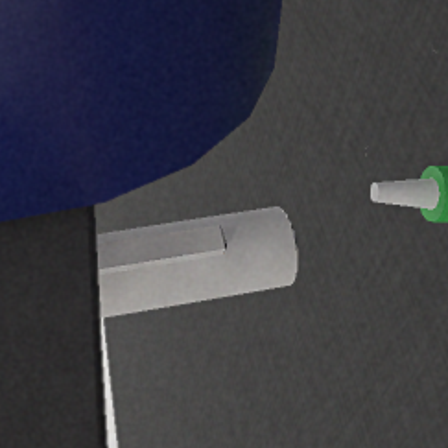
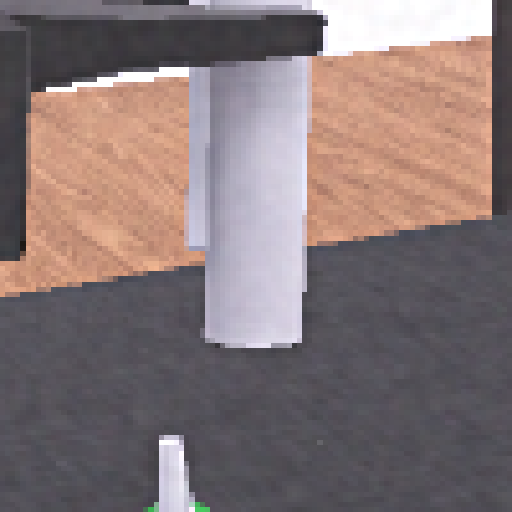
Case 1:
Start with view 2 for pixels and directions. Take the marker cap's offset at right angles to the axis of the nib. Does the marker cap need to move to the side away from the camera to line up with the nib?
No
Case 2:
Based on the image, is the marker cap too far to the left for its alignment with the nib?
No
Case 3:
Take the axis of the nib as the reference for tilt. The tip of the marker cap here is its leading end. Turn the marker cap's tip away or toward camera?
away
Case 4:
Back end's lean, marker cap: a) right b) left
a
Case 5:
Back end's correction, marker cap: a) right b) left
b
